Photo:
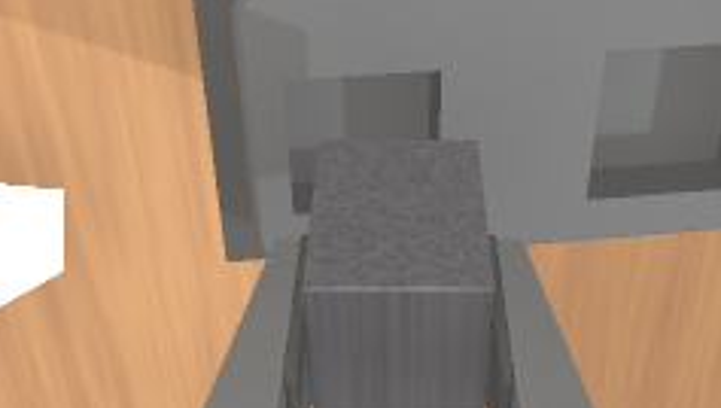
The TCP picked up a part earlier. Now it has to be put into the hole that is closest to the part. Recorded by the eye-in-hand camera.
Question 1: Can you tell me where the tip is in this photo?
(398, 205)

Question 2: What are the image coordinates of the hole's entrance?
(364, 145)

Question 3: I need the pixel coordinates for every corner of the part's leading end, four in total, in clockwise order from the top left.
(319, 139), (477, 139), (470, 265), (326, 265)

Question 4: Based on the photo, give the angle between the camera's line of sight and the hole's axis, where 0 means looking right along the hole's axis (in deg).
30

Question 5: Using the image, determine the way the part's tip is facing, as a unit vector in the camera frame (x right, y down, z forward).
[0.00, -0.63, 0.77]

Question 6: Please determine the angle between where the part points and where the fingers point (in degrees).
0

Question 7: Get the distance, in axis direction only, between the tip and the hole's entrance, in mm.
14.1

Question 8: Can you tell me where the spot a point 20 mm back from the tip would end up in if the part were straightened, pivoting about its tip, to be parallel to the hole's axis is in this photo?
(418, 281)

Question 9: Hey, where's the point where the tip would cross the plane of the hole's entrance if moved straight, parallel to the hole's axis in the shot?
(386, 159)

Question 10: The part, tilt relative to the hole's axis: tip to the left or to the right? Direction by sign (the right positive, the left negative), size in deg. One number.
8

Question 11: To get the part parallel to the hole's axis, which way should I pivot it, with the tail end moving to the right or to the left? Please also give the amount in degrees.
8 degrees right

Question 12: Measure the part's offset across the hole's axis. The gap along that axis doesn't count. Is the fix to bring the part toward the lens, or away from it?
Toward the lens, 3.6 mm.

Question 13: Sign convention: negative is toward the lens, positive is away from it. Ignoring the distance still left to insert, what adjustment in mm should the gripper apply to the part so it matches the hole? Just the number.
-3.6

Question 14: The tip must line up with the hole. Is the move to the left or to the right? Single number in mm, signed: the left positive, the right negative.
2.9

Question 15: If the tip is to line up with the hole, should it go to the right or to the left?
Left

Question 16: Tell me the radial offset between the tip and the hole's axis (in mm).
4.7
